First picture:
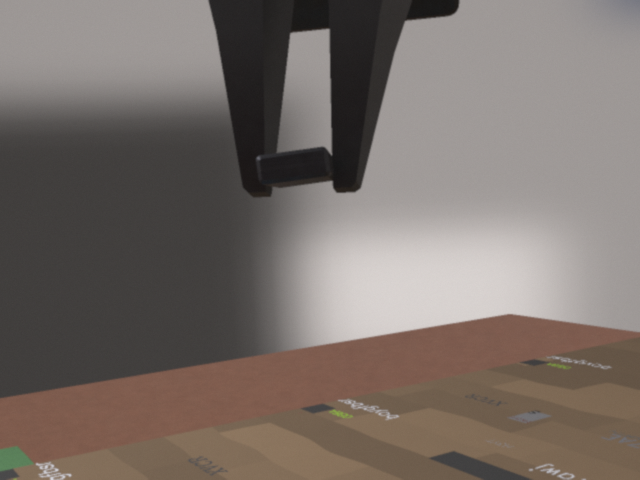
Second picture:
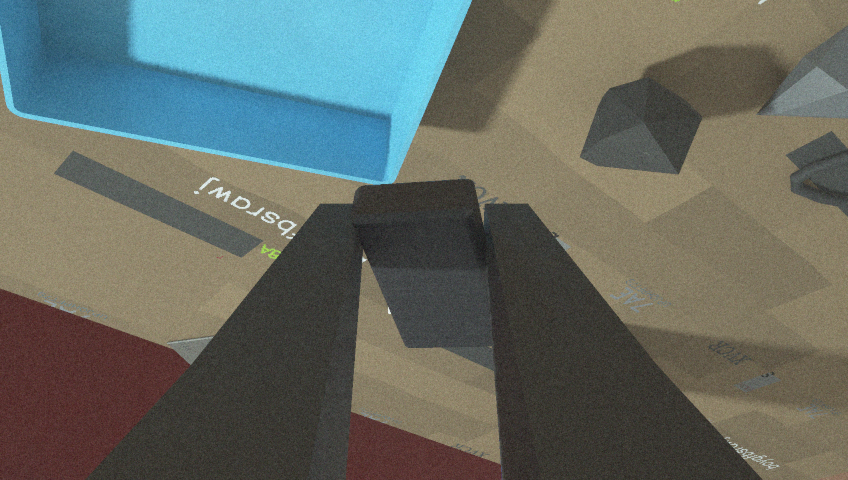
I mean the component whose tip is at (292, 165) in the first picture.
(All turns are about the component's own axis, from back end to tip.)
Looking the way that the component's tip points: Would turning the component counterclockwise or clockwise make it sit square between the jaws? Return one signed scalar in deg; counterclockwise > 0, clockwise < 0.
5
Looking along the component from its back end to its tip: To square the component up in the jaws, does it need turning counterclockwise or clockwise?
Counterclockwise
